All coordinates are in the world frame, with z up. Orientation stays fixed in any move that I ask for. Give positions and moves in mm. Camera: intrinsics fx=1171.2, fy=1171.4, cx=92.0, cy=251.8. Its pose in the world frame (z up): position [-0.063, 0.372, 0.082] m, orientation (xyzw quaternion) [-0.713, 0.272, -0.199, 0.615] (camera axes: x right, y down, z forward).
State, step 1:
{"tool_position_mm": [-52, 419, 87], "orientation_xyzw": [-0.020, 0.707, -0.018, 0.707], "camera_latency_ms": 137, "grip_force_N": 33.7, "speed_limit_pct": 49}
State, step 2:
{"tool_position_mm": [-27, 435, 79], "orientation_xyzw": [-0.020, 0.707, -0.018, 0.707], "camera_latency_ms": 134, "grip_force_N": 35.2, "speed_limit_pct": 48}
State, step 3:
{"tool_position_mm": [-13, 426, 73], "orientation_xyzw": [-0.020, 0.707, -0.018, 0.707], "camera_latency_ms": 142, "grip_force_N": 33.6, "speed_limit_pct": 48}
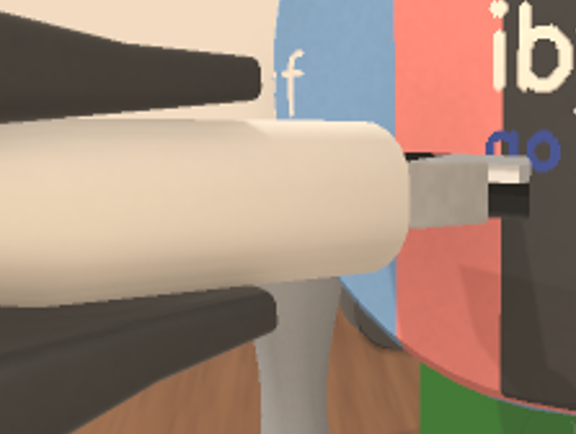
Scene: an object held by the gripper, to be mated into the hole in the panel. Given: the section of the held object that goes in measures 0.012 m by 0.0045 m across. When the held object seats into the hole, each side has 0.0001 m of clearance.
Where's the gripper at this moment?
[-13, 426, 73]

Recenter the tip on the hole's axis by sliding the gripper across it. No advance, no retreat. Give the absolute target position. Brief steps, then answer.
Now at [-13, 426, 73]
Move by [0, -1, 0]
x: -13 + 0 = -13
y: 426 - 1 = 425
z: 73 + 0 = 73
So: [-13, 425, 73]
